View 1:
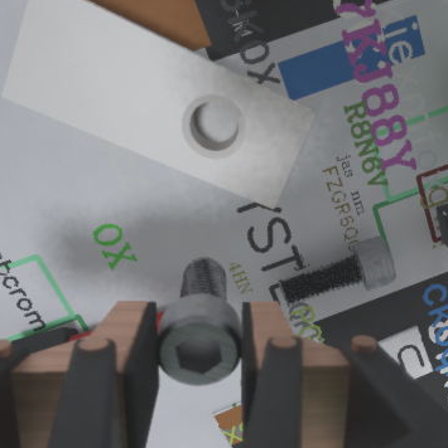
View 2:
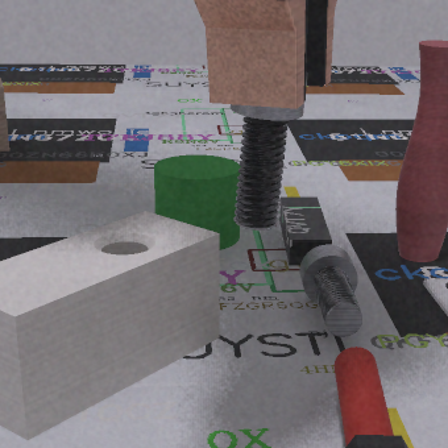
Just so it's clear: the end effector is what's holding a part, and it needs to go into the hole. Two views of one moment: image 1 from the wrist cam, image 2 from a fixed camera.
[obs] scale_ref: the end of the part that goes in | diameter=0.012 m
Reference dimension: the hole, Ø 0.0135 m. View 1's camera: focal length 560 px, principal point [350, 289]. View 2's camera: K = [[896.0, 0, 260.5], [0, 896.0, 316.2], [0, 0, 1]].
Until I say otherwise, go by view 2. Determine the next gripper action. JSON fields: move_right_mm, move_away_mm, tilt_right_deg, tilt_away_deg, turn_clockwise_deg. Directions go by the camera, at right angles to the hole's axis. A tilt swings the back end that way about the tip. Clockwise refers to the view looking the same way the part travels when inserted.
{"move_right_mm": -36.3, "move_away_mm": 16.6, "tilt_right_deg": -4, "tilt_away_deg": 1, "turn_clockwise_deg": 0}
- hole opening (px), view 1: [214, 127]
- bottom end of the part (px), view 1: [205, 275]
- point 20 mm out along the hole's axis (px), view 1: [212, 136]
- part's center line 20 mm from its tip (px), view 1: [202, 308]
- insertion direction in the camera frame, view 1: [-0.20, -0.37, 0.91]
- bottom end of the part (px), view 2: [255, 223]
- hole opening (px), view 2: [124, 243]
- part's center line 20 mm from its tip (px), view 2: [262, 150]
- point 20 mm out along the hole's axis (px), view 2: [121, 176]
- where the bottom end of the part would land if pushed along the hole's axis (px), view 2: [254, 264]
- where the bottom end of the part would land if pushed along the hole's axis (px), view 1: [206, 261]
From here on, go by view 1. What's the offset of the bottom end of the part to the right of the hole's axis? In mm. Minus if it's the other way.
-6
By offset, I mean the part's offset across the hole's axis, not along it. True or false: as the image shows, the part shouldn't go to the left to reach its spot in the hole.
True
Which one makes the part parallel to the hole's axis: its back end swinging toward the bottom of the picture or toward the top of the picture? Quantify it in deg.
up, 4 degrees
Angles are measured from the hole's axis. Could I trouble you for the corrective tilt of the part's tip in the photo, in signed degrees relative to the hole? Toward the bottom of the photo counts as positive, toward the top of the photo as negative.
+4°
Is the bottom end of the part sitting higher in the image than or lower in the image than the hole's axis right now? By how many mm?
lower, 39 mm
